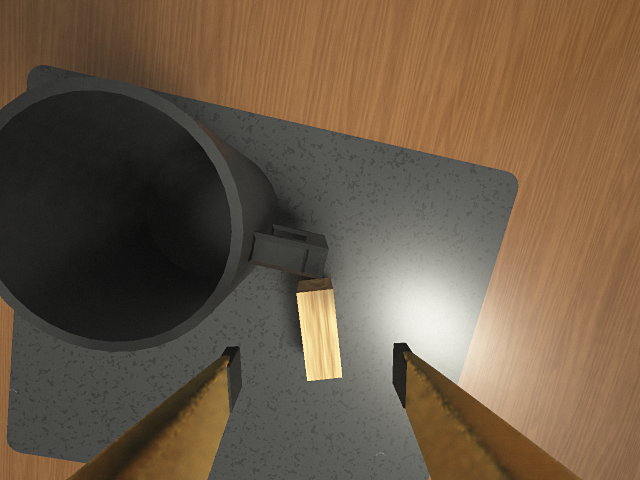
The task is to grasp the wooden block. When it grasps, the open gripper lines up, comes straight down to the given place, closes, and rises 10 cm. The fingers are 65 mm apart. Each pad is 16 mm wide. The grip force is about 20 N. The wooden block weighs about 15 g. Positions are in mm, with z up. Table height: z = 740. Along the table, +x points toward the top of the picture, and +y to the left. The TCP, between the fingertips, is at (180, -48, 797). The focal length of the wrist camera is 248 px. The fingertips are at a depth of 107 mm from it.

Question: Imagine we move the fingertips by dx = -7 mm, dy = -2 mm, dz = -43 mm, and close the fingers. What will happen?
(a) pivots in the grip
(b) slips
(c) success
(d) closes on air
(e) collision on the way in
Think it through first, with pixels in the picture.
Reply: Open fingertips: (266, 331) and (374, 329)
Their height above the table: 14 mm
Way in: clear.
The fingers overlap it by 8 mm from their tips.
Width at the pads: 21 mm
Once gripped, the pads press on it head-on.
Weight: about 15 g
Center of mass: (319, 326), 1 mm horizontally from the middle of where it's gripped
The pads can hold that.
Answer: c
